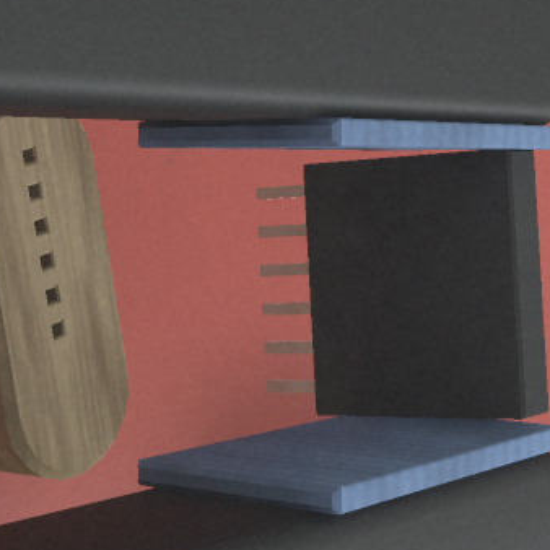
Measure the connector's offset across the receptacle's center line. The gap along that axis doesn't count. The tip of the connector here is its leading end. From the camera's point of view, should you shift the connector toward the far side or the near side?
The near side
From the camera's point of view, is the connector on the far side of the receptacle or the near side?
The far side
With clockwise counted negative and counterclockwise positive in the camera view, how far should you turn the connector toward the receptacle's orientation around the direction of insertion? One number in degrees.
+12°
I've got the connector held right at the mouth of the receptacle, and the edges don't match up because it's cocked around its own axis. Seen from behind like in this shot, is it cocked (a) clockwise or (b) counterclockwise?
a
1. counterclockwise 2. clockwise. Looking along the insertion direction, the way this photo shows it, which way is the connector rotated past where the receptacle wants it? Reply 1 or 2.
2
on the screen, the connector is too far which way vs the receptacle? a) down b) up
a
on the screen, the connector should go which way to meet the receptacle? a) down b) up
b
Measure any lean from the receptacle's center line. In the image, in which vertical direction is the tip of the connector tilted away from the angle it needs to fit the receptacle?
Down
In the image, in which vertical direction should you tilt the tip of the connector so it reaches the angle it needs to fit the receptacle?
Up
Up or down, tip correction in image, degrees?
Up 4°
